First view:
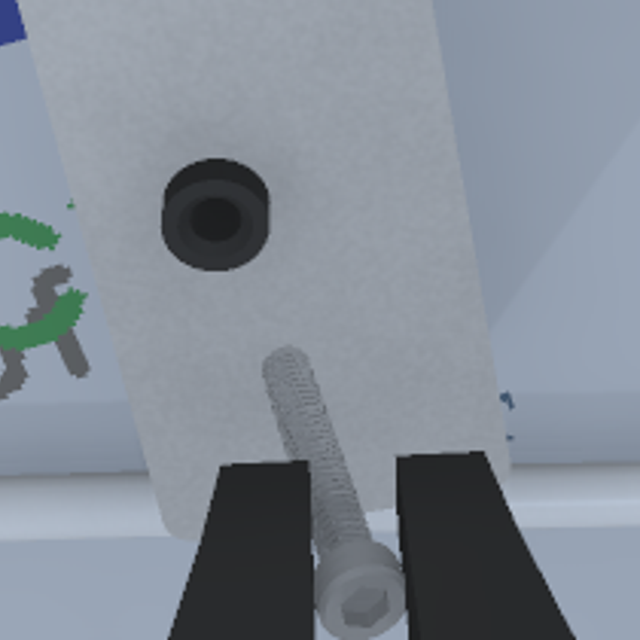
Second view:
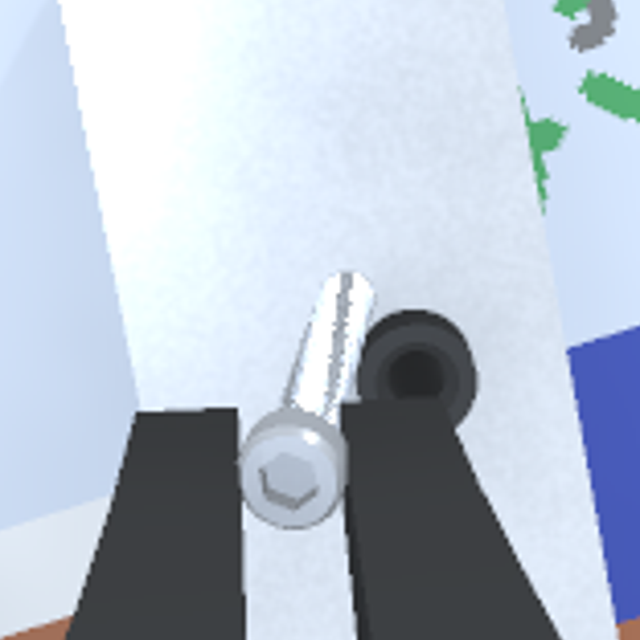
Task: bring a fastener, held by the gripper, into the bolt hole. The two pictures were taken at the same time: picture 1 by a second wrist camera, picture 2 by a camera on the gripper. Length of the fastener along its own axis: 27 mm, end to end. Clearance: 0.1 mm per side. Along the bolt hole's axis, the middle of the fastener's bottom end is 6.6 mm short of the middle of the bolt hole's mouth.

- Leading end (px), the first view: [284, 365]
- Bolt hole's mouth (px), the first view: [215, 226]
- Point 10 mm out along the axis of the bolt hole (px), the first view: [211, 301]
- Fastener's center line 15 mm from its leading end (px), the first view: [325, 487]
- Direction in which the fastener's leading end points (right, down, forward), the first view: [-0.24, -0.34, 0.91]
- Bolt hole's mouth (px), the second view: [417, 383]
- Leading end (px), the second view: [347, 296]
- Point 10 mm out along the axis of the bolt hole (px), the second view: [432, 438]
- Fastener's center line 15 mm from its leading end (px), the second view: [318, 388]
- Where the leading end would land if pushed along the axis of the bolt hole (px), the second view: [341, 266]
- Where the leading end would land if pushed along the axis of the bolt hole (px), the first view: [284, 314]
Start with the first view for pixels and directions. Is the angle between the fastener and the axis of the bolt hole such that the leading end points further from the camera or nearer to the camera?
Further
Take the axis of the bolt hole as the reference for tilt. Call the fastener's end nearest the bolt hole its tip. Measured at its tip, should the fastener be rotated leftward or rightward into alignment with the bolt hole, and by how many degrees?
Rightward, 11°
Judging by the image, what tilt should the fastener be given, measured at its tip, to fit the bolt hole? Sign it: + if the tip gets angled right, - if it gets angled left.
11°
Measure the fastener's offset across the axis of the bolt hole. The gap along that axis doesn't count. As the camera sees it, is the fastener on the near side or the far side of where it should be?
the far side
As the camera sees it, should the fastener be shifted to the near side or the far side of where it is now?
the near side
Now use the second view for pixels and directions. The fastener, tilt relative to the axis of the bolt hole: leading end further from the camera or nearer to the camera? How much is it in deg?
1° nearer
